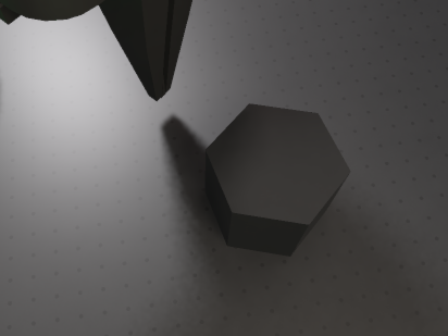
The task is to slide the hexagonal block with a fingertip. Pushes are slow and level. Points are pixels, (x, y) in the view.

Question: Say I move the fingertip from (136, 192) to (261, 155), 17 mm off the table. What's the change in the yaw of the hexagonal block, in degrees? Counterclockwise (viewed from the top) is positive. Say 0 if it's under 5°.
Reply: -39
